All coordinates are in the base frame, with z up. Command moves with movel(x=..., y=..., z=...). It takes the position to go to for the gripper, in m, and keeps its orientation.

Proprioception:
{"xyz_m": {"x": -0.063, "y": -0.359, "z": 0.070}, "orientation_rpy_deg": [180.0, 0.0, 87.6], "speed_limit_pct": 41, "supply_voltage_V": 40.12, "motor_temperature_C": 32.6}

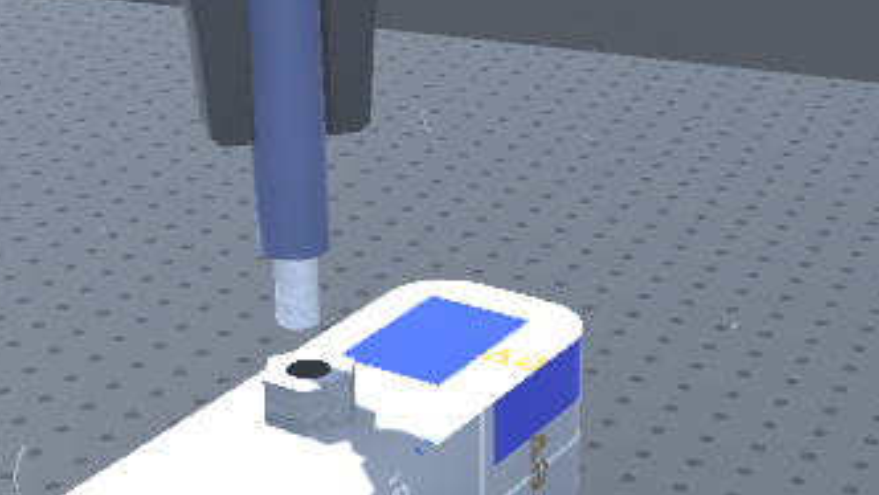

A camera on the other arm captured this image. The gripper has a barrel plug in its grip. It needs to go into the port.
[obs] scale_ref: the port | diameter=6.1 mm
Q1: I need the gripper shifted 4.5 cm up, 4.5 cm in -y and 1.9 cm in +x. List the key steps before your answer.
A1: Now at {"x": -0.063, "y": -0.359, "z": 0.070}
Move by {"x": 0.019, "y": -0.045, "z": 0.045}
x: -0.063 + 0.019 = -0.044
y: -0.359 - 0.045 = -0.404
z: 0.070 + 0.045 = 0.115
=> movel(x=-0.044, y=-0.404, z=0.115)
